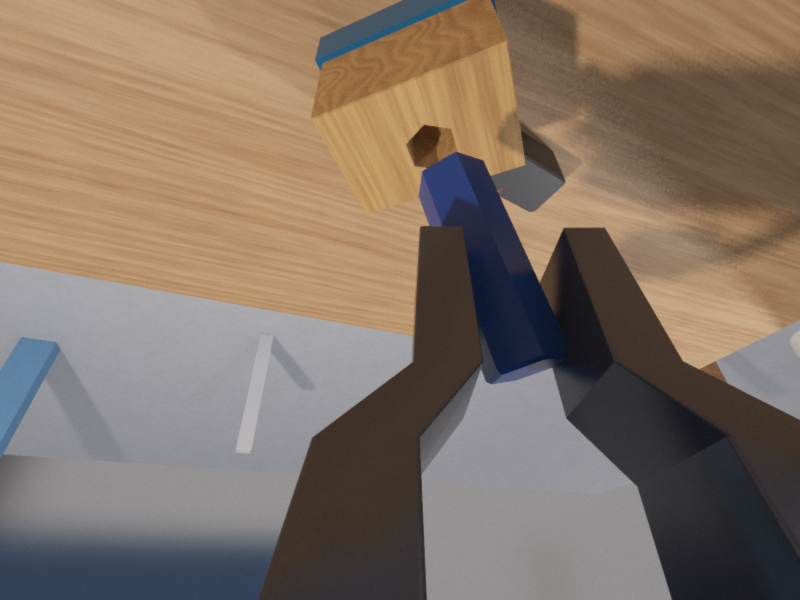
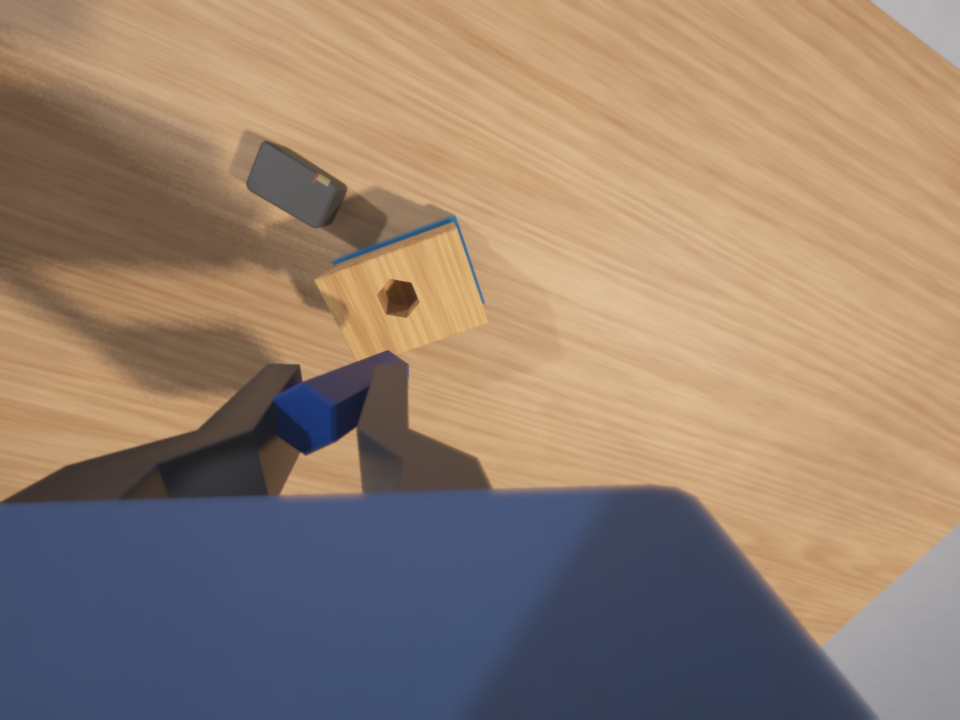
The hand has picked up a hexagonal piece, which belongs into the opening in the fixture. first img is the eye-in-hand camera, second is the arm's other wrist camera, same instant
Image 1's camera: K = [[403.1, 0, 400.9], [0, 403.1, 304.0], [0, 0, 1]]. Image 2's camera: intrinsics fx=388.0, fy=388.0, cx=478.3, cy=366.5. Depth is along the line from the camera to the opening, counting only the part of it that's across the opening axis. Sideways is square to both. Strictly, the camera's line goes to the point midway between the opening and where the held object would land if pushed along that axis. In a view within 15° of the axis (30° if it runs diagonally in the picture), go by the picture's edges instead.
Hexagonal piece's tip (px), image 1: (448, 176)
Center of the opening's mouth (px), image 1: (432, 148)
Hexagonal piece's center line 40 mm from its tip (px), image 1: (514, 336)
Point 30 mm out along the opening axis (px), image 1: (439, 212)
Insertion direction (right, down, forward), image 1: [-0.02, -0.81, 0.59]
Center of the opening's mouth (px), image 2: (398, 298)
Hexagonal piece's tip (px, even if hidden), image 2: (388, 374)
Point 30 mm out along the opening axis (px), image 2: (389, 321)
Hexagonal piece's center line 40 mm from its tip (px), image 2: (320, 410)
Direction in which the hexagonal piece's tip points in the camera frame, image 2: [0.15, -0.18, 0.97]
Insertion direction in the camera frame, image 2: [-0.09, -0.41, 0.91]
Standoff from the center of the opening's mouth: 36.0 mm
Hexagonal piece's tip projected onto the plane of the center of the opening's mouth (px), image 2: (399, 337)
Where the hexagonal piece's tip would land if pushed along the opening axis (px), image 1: (437, 97)
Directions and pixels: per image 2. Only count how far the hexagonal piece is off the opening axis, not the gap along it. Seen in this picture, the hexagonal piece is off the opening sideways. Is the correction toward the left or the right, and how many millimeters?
Toward the left, 5.0 mm
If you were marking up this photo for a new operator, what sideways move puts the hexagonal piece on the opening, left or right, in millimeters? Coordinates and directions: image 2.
Left, 5.0 mm
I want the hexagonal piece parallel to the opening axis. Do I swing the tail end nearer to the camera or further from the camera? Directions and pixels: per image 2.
Further
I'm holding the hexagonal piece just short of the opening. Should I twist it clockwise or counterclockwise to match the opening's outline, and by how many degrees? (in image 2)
Counterclockwise, 22 degrees.
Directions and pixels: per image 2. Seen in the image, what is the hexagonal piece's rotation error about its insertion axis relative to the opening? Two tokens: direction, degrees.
clockwise 22
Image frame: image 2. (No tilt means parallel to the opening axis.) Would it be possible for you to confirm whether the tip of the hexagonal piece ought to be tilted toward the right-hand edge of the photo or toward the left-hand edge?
It ought to be tilted toward the left-hand edge.
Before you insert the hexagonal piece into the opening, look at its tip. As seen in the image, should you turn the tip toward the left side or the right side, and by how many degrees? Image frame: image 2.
The left side, 18 degrees
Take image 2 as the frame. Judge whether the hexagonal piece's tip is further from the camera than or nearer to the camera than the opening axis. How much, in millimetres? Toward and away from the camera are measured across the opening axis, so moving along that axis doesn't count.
Further, 15.1 mm
